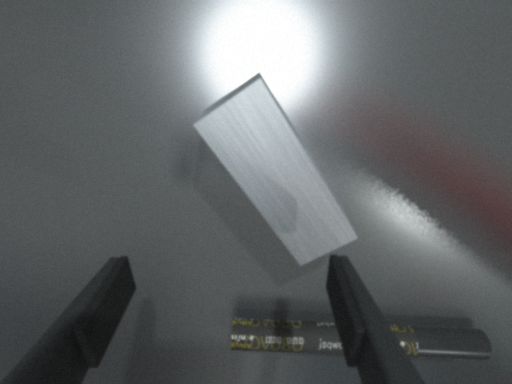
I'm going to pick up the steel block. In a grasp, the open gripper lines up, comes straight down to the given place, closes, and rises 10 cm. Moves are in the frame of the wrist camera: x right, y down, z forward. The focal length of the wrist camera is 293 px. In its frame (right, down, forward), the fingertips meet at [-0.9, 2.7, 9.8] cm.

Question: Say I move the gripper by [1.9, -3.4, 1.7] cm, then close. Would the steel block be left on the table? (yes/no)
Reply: no

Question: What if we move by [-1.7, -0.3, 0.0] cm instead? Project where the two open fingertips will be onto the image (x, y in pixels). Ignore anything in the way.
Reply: [81, 263] and [276, 261]

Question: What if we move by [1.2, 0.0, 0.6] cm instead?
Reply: [174, 267] and [358, 266]

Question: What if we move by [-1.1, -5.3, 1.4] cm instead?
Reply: [119, 124] and [289, 122]

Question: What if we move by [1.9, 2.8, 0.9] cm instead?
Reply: [195, 342] and [374, 341]

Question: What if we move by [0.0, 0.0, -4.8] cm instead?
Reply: [14, 348] and [396, 347]

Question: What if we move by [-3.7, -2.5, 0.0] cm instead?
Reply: [20, 196] and [214, 194]

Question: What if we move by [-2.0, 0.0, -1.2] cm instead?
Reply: [47, 283] and [269, 281]
